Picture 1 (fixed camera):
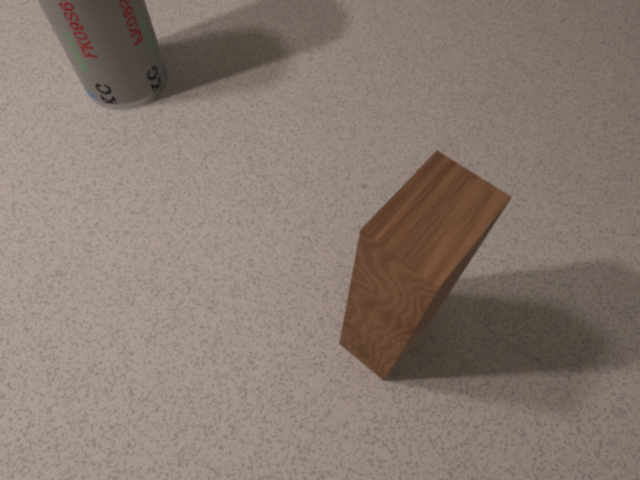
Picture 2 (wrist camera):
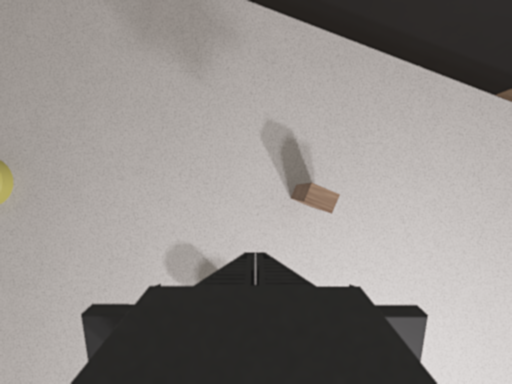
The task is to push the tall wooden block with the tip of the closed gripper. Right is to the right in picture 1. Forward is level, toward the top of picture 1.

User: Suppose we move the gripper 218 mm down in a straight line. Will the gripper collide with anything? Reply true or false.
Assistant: false
